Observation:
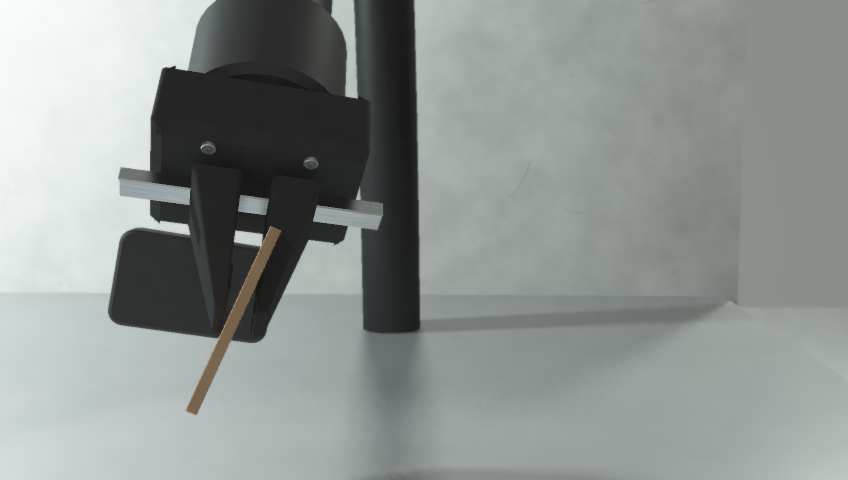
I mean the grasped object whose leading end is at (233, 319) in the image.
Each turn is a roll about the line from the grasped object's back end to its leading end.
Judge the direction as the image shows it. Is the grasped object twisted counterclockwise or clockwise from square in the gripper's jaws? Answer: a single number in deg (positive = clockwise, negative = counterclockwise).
17

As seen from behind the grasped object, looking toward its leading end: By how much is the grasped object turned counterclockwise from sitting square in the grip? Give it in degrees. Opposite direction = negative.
17

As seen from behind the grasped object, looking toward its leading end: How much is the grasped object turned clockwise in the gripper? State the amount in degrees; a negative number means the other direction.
-17
